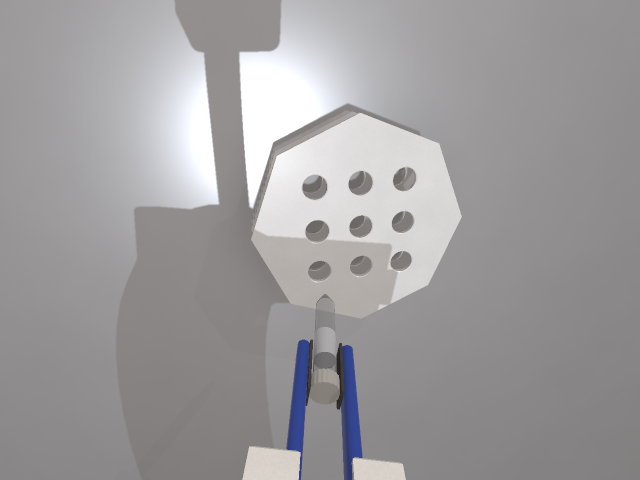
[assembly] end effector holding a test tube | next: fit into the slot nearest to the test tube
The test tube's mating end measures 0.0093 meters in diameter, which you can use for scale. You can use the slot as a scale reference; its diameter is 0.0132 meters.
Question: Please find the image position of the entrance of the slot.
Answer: (319, 271)
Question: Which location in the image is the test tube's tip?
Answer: (325, 295)
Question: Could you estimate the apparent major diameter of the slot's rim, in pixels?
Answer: 23
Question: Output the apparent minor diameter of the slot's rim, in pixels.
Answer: 20
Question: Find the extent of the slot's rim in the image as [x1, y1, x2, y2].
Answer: [308, 261, 330, 281]
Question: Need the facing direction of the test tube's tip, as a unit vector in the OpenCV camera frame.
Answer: [0.02, -0.44, 0.90]
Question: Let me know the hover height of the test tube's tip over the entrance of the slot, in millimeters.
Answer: 23.1
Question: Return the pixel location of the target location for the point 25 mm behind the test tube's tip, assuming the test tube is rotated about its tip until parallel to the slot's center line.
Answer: (335, 324)
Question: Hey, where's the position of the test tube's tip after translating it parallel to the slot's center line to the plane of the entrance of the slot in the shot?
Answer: (317, 275)
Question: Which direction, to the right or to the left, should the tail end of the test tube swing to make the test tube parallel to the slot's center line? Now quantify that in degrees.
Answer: 12° right
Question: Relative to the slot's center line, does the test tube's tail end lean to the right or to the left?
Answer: left
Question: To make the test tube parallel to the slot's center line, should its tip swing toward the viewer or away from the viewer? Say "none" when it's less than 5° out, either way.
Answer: none
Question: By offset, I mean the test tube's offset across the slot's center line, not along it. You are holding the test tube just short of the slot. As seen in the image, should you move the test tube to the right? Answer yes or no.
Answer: Yes
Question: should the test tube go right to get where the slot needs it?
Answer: yes
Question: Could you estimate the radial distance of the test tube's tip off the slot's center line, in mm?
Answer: 2.2
